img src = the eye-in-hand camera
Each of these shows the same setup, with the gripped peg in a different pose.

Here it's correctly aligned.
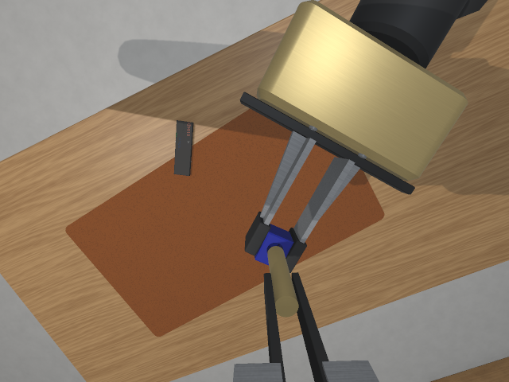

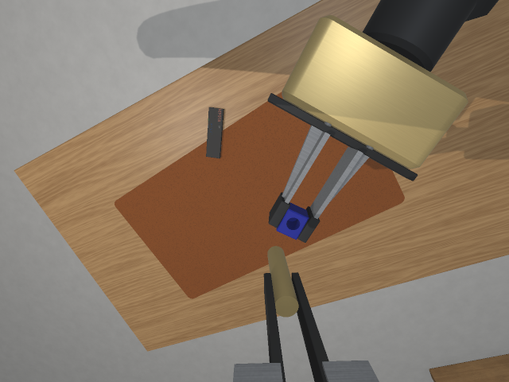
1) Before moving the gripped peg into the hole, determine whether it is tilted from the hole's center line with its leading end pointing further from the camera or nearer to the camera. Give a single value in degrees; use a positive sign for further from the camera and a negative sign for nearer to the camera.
4
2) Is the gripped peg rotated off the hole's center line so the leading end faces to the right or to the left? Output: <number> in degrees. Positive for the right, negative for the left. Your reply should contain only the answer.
-6

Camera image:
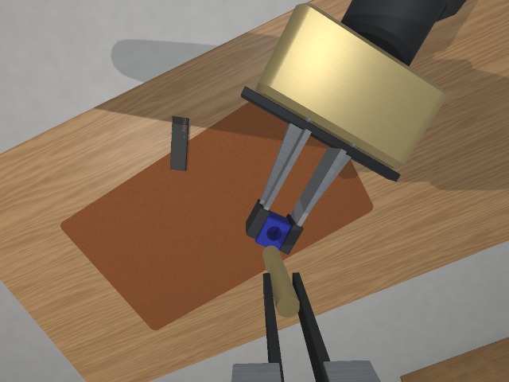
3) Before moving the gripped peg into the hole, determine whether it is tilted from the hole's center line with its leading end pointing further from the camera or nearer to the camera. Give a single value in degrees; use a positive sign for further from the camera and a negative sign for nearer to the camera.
-1
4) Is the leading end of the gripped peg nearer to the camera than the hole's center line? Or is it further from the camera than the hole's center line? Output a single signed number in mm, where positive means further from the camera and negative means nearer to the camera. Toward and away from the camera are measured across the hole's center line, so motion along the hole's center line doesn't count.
4
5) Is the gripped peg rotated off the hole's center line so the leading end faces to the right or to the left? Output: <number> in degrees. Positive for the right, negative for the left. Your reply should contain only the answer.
-2

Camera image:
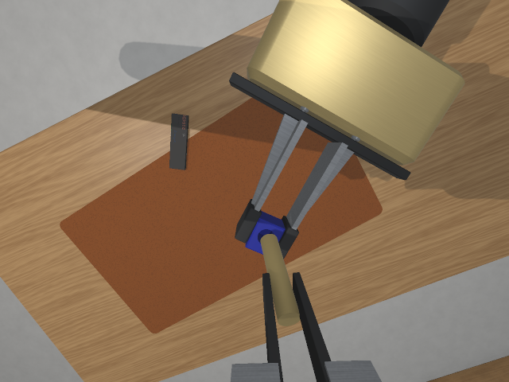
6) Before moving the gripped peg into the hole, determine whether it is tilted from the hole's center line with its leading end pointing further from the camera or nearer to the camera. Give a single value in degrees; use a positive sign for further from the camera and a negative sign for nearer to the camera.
-21
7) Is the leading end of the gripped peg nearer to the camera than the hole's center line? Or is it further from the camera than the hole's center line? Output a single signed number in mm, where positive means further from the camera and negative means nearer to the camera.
0
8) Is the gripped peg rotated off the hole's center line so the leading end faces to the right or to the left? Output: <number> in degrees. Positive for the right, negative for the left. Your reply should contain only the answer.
-4

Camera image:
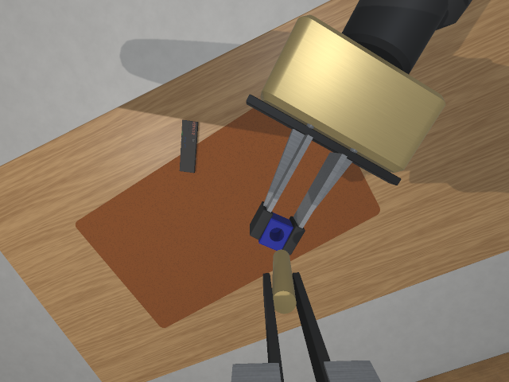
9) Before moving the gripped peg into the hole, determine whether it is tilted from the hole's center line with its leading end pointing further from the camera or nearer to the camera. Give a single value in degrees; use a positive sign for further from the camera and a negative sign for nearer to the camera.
6
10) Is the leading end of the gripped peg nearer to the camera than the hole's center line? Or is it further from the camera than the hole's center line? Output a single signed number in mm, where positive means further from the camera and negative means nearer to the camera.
5
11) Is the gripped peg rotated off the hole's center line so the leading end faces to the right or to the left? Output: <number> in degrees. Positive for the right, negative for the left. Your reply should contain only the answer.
4

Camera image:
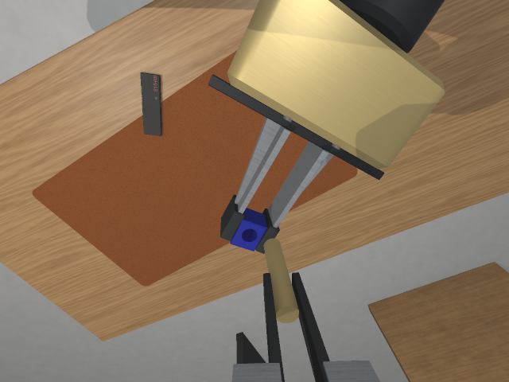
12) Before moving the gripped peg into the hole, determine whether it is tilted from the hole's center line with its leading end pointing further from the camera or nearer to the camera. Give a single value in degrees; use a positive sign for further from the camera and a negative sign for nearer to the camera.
2
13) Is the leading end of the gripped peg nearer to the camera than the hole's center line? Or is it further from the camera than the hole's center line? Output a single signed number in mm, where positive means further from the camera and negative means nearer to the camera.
-1
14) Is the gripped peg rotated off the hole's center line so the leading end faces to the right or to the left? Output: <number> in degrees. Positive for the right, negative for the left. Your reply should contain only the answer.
1

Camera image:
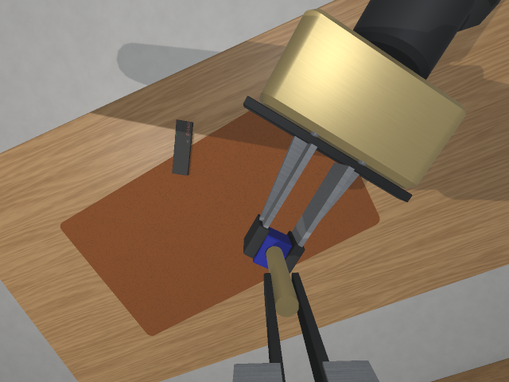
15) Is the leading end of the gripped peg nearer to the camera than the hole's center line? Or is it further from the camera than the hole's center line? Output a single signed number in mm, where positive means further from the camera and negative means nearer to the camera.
-3
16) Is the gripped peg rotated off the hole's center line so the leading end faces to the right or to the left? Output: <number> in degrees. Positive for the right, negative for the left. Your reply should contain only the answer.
-1

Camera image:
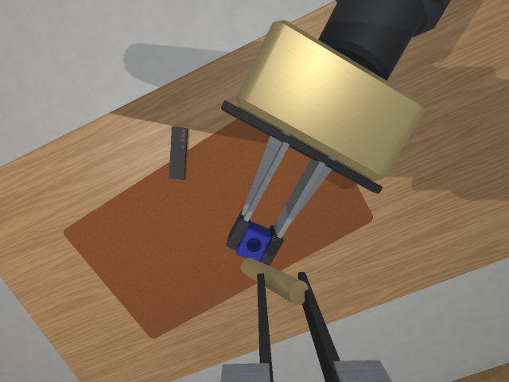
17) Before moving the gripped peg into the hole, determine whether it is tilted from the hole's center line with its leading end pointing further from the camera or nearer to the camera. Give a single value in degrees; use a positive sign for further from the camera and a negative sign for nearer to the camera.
13
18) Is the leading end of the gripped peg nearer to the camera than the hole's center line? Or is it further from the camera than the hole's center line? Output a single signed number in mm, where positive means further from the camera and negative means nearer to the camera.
5
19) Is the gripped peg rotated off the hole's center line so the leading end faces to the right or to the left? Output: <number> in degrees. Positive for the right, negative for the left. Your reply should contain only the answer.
-27
